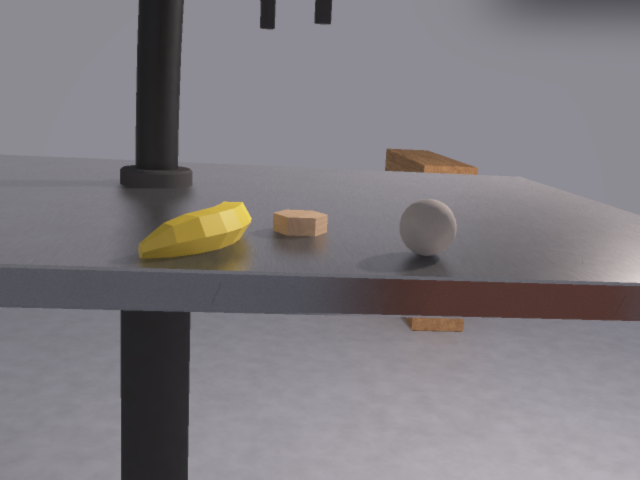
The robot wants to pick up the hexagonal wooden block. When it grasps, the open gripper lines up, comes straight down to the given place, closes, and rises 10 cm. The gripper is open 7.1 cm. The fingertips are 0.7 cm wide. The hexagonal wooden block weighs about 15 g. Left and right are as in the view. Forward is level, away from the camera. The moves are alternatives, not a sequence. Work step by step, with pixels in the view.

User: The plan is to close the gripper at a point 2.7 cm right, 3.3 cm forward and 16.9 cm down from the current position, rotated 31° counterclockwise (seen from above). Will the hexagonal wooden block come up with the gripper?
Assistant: Open fingertips: (281, 225) and (355, 235)
Their height above the table: 0.4 cm
Way in: a finger hits the hexagonal wooden block at (279, 212).
Answer: No.

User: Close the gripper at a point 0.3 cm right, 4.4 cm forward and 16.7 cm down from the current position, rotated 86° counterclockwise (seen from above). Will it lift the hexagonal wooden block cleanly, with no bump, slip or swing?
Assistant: Open fingertips: (255, 226) and (324, 222)
Their height above the table: 0.5 cm
Way in: a finger hits the banana at (244, 208).
Answer: No
